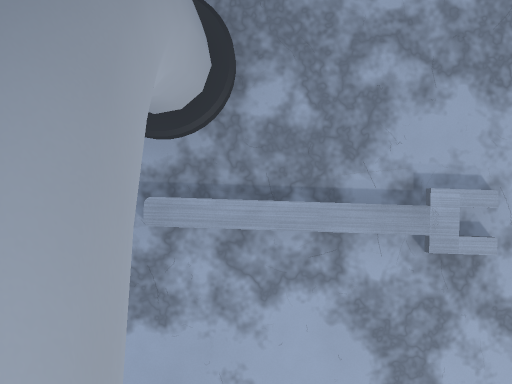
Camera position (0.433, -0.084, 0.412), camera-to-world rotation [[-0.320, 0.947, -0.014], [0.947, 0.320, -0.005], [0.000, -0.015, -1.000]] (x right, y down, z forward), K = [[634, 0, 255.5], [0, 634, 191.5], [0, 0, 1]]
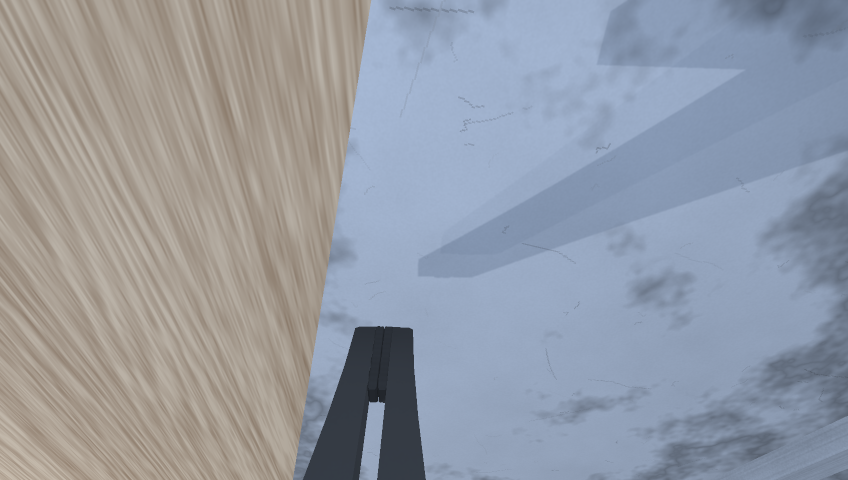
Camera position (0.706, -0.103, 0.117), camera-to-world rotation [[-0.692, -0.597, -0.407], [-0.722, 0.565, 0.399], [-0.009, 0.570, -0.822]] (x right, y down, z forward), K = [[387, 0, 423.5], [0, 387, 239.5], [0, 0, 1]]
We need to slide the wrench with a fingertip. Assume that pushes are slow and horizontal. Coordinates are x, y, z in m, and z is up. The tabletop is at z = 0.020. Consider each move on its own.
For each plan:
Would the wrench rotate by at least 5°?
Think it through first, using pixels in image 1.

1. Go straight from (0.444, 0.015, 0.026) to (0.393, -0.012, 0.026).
Center of mass: (336, 217)
Path: (404, 270) to (390, 177)
Looking along the push, its line passes 0.036 m right of the center of mass.
Pushing on the right turns it counterclockwise.
Answer: Yes

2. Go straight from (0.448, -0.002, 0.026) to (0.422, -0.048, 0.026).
Center of mass: (336, 217)
Path: (376, 268) to (318, 203)
Looking along the push, its line passes 0.003 m left of the center of mass.
That leaves almost no lever to turn it.
Answer: No
